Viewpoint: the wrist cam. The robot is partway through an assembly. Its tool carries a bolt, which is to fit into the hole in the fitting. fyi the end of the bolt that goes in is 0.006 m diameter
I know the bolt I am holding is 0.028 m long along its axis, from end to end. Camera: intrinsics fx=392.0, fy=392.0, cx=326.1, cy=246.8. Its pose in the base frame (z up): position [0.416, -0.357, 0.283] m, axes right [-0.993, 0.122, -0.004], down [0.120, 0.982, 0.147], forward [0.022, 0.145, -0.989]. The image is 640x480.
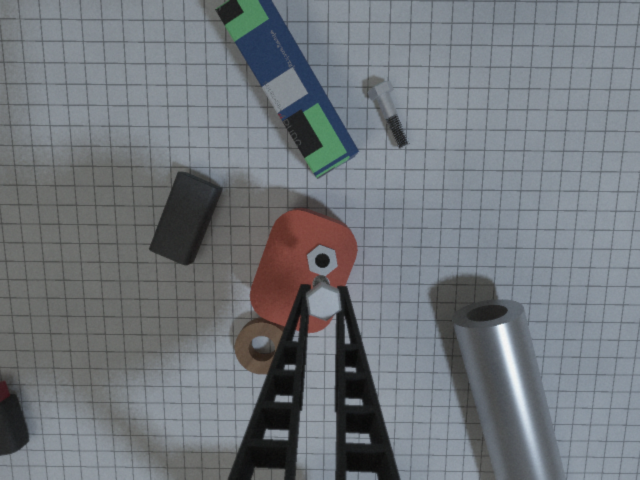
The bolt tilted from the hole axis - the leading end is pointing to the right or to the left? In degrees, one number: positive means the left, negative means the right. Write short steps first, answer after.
Leading end at (320, 282)
20 mm back along its center line: (322, 296)
If it were straight, that would be at (319, 298)
The difference has a component of 3.2 px to the right
At about 3.31 px/mm, that's 3.2 / 3.31 = 1.0 mm
Its tail end leans asin(1.0 / 20) = 3° that way, so its leading end points to the left
Answer: 3
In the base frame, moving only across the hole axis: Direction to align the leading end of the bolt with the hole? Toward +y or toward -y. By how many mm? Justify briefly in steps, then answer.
Move to the right ≈ 0.1 mm, along [-0.99, 0.12, 0.00]
Move toward the bottom of the picture ≈ -3.6 mm, along [0.12, 0.99, 0.00]
y: 0.1 × 0.12 + -3.6 × 0.99 = -3.6 mm
Answer: -y, 3.6 mm
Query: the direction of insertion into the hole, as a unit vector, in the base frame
[0.00, 0.00, -1.00]
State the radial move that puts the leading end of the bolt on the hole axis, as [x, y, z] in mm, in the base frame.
[-0.6, -3.6, 0.0]
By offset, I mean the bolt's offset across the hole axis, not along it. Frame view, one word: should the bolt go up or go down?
up
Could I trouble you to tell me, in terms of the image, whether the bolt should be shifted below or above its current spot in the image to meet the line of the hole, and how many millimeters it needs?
Above, 3.6 mm
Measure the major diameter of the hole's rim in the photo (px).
15 px
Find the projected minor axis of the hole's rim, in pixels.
15 px
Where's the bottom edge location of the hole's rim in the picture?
(322, 268)
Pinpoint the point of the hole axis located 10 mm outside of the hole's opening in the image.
(321, 265)
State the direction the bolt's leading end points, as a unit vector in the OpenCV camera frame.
[-0.04, -0.12, 0.99]
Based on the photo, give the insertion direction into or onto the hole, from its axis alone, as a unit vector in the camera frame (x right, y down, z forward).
[0.00, -0.15, 0.99]
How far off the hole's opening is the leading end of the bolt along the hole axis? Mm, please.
Hard to tell when looking along the axis: probably 9 to 26 mm. A look from the side would settle it.
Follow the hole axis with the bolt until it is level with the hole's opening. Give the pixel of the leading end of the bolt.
(322, 269)
